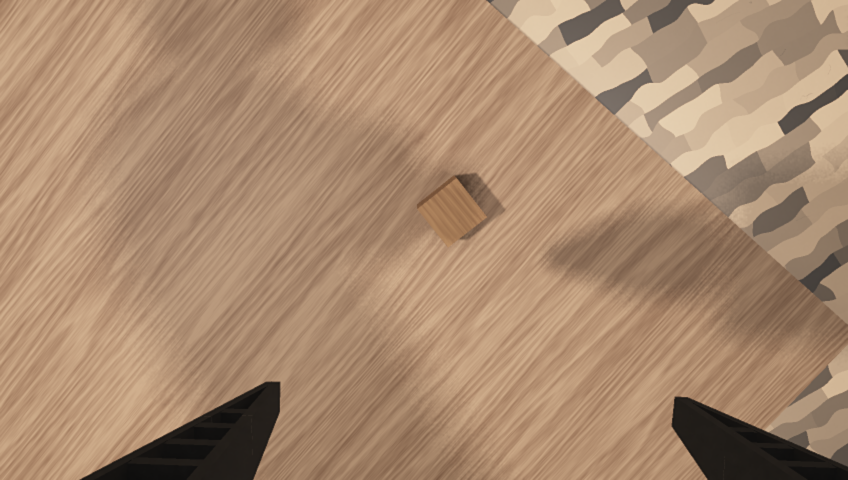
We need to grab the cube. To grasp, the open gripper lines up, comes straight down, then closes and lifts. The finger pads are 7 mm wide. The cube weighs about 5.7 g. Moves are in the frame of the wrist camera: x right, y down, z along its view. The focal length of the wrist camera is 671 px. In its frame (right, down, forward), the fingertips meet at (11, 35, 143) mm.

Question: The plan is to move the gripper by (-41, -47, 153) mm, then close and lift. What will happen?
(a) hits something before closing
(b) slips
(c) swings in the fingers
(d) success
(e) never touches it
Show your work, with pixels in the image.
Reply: Open fingertips: (262, 208) and (453, 216)
Their height above the table: 10 mm
Way in: a finger hits the cube at (460, 227).
Answer: a

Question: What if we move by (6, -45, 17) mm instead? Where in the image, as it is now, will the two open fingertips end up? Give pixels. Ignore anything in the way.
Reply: (320, 188) and (671, 203)

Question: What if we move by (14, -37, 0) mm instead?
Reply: (345, 223) and (737, 239)

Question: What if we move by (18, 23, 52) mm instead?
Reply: (380, 434) and (668, 445)

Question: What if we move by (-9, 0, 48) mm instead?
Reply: (283, 357) and (578, 368)
